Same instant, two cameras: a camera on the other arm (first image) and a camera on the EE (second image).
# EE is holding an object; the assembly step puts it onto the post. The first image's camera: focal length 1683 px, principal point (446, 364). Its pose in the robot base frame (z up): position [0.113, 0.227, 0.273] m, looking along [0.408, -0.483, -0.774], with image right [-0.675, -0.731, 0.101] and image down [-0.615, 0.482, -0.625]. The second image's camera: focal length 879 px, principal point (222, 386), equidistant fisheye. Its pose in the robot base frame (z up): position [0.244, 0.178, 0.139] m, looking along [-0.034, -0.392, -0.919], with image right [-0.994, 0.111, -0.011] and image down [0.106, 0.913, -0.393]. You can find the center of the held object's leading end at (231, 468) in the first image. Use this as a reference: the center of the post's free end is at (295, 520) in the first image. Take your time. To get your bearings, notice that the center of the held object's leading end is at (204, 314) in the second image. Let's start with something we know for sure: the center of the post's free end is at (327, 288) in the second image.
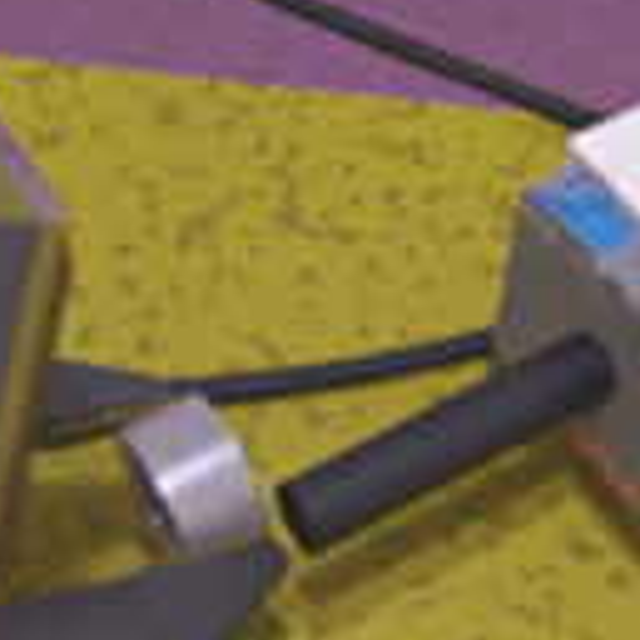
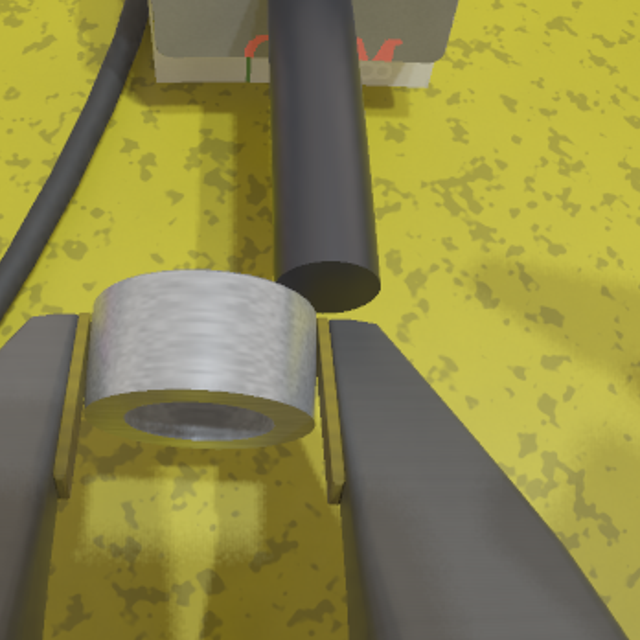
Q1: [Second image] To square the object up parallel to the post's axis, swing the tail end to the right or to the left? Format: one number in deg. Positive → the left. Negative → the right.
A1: -2
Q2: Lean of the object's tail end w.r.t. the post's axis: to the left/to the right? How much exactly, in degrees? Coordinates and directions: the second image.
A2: left, 2°
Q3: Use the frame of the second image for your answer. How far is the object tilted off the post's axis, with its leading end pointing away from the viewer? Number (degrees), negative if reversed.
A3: -6
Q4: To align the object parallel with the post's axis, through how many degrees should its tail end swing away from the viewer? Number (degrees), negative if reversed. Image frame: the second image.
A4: -6
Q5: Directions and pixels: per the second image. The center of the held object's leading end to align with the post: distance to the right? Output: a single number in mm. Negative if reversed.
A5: 15.6
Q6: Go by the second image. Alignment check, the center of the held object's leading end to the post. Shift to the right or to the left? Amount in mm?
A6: right, 15.6 mm
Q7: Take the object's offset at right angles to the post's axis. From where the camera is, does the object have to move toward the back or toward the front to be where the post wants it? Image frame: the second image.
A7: front
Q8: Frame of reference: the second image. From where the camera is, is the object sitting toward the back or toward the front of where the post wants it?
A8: back
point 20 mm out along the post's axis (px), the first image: (188, 577)
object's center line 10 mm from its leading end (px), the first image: (178, 496)
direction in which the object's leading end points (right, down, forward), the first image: [0.83, -0.45, 0.33]
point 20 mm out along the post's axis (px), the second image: (333, 438)
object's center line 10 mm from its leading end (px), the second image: (200, 390)
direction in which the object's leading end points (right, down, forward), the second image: [0.04, -0.96, 0.29]
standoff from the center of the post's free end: 2.8 mm
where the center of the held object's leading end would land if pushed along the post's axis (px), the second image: (205, 295)
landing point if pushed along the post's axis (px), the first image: (245, 461)
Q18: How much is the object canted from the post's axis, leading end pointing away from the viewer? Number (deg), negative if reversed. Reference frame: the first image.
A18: -6
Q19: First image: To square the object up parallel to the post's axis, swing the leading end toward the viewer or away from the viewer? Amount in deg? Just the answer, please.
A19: away, 6°
